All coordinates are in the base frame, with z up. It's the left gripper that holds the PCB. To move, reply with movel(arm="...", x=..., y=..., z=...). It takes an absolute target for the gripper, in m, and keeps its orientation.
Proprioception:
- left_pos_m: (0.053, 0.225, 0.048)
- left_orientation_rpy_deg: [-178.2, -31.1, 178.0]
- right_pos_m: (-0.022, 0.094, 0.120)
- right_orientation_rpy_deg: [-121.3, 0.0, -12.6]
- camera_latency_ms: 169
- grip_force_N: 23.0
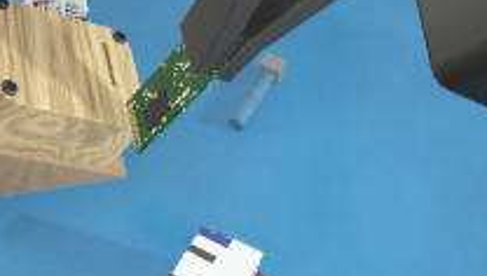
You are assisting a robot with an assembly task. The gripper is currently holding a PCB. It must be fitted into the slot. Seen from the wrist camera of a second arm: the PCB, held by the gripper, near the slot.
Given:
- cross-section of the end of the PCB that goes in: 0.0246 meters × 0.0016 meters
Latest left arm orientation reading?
[-178.2, -31.1, 178.0]

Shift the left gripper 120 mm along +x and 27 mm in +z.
movel(arm="left", x=0.173, y=0.225, z=0.075)
